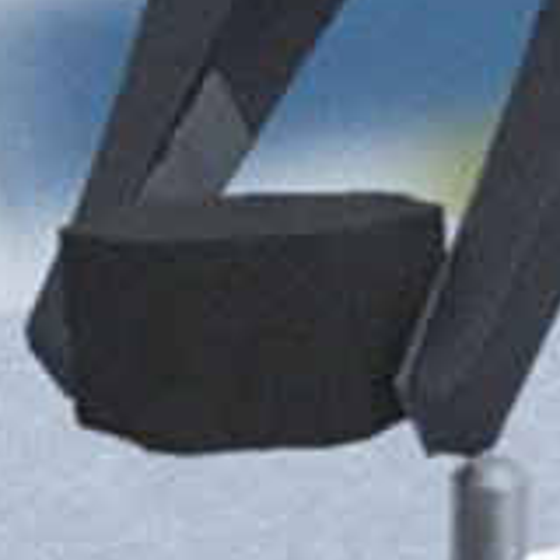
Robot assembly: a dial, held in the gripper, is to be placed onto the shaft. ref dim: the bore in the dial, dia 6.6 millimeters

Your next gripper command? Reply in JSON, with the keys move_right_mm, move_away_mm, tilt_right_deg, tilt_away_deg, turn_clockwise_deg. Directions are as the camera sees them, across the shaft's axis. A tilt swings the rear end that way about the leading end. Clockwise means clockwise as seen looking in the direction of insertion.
{"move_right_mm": 18.5, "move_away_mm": -8.0, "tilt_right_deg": 2, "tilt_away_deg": 1, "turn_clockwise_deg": 0}

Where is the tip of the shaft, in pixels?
(489, 461)

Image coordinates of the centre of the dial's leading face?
(262, 401)

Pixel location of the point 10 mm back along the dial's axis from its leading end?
(254, 284)

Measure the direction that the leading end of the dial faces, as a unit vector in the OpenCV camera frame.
[0.05, 0.97, 0.24]

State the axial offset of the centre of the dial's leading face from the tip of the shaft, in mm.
2.9 mm

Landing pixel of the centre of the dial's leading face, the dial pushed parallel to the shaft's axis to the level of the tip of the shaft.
(263, 435)

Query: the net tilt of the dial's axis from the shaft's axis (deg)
2°
